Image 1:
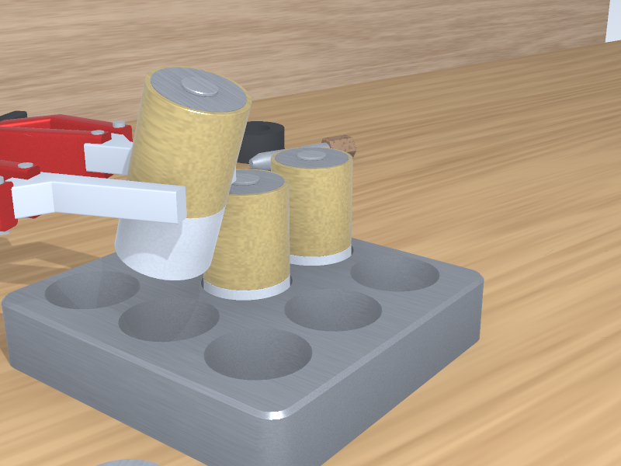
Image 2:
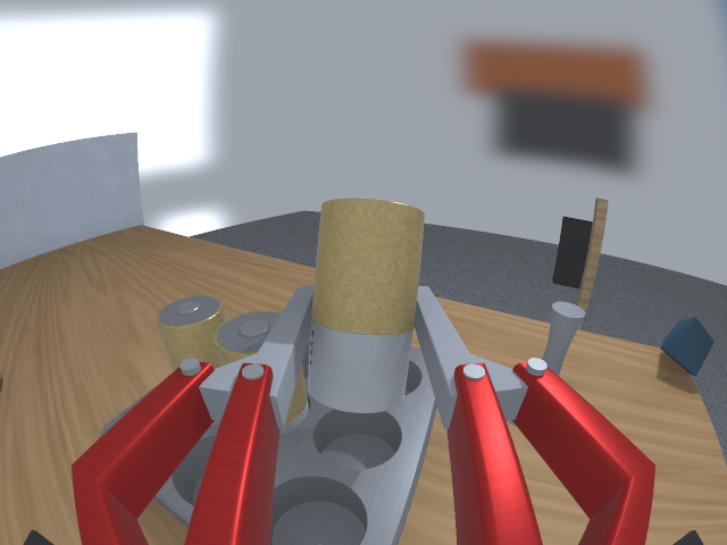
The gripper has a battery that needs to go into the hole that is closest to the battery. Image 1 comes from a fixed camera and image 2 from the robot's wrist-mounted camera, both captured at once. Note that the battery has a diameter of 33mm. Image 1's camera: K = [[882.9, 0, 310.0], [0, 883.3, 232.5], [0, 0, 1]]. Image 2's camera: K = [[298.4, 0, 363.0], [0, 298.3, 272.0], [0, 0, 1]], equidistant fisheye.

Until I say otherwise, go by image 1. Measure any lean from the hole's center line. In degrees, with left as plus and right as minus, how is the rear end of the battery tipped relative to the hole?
-13°

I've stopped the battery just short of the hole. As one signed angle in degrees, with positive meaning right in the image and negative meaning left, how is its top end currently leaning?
13°

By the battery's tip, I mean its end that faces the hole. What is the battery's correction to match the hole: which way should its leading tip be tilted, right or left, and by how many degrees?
Right, 13 degrees

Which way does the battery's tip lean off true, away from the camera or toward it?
Away
